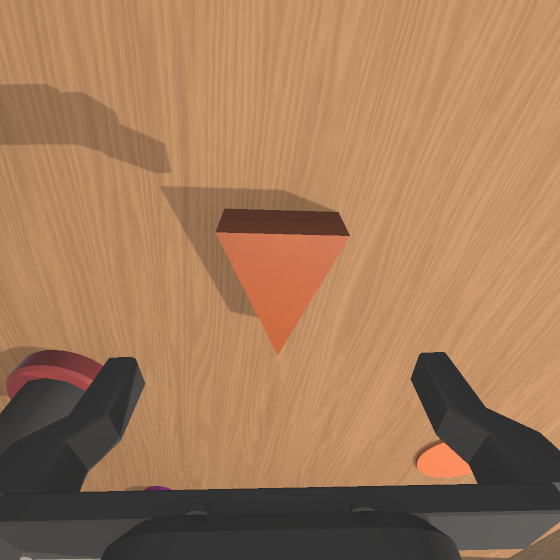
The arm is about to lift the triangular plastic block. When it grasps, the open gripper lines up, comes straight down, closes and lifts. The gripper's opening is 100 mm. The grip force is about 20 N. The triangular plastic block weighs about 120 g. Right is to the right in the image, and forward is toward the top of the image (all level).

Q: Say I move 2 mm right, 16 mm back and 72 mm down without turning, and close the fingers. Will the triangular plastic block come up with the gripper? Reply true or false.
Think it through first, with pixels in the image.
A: Open fingertips: (196, 291) and (365, 289)
Their height above the table: 45 mm
Way in: clear.
Between the pads: nothing. They close 8 mm short of it.
Answer: false

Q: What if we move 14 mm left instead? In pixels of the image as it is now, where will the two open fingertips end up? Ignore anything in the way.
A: (101, 372) and (375, 367)

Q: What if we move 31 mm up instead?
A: (100, 459) and (456, 452)

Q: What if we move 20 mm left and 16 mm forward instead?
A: (67, 340) and (366, 335)

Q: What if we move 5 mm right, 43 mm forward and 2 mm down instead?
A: (122, 267) and (462, 262)
